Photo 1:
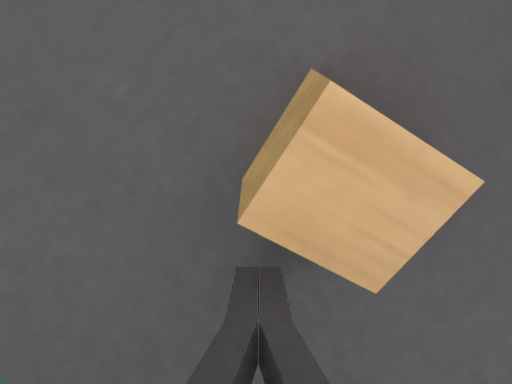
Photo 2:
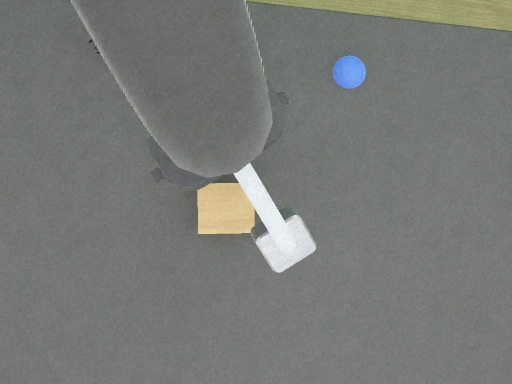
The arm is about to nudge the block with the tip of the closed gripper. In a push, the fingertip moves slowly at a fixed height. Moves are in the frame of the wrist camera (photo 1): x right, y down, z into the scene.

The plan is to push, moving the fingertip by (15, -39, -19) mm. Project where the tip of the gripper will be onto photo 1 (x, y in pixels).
(304, 185)

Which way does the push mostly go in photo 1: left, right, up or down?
up

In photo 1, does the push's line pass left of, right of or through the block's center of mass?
Left of it

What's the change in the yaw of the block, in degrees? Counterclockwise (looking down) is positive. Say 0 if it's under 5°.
-18

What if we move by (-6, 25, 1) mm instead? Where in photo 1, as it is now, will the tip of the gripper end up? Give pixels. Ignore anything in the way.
(242, 352)

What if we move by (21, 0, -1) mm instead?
(313, 288)

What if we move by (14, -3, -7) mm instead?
(297, 284)

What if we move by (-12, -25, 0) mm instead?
(226, 222)
